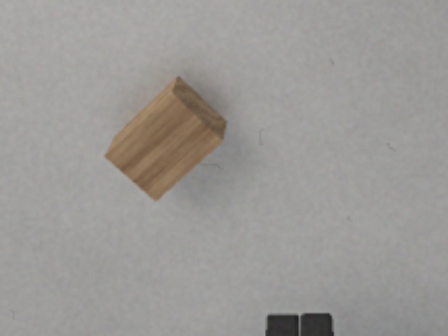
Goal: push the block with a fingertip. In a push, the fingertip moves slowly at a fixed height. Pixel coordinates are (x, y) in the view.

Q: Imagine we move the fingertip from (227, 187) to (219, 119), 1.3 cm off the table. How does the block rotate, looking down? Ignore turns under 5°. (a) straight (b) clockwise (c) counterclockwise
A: c
